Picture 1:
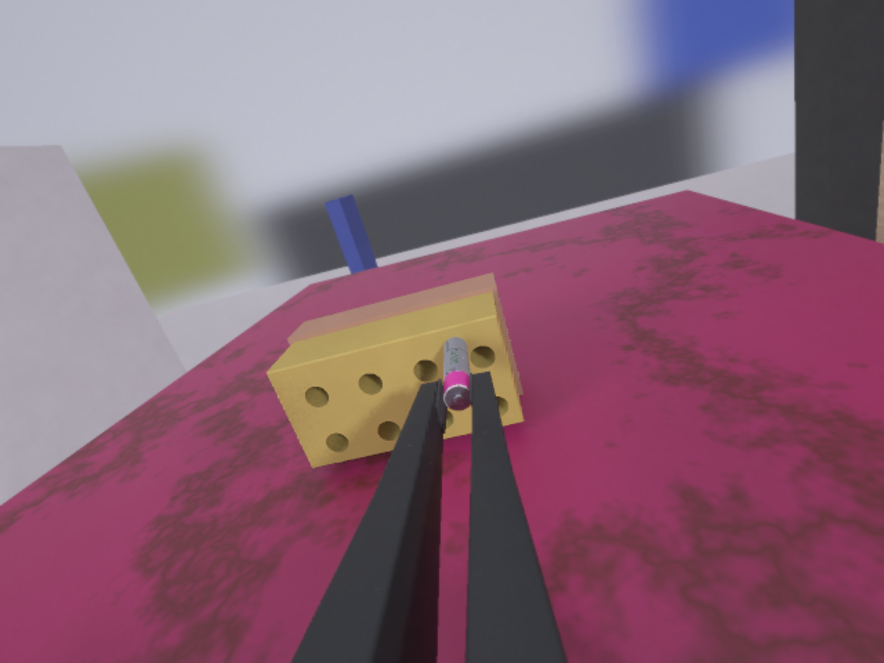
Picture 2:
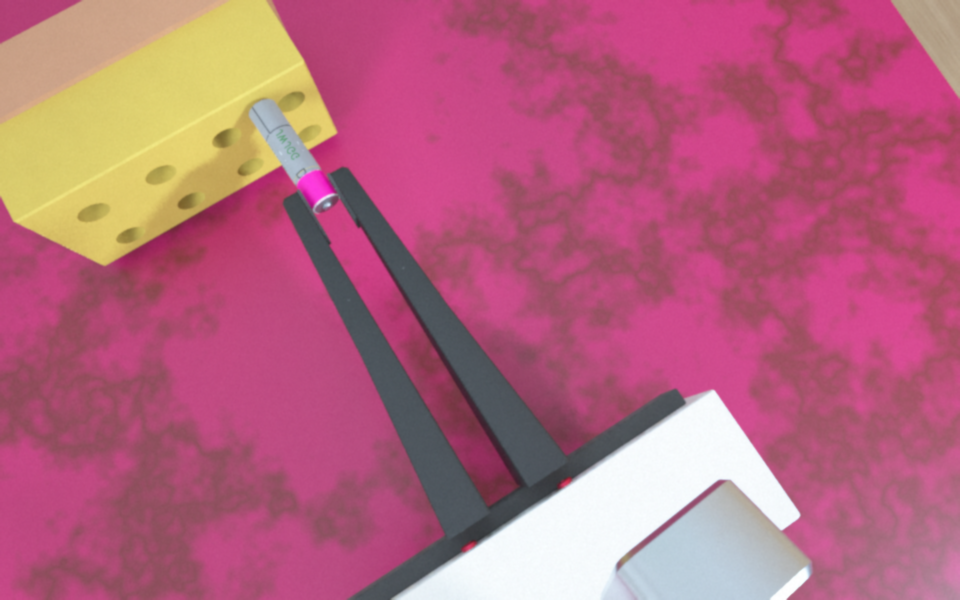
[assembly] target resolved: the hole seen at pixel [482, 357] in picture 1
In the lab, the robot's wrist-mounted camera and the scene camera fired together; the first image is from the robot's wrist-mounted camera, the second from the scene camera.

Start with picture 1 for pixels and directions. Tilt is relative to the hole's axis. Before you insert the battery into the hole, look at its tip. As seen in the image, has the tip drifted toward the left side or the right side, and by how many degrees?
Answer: The left side, 2.6 degrees

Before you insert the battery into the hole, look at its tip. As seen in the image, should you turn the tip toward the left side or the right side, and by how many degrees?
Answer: The right side, 2.6 degrees

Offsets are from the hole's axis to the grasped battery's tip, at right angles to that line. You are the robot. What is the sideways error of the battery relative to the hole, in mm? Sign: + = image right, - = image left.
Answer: -12.1 mm

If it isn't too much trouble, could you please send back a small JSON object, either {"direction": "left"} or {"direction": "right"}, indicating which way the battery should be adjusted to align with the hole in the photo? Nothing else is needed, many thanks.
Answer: {"direction": "right"}

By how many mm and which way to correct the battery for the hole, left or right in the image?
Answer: 12.1 mm right

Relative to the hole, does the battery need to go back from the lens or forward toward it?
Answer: Back from the lens, 5.8 mm.
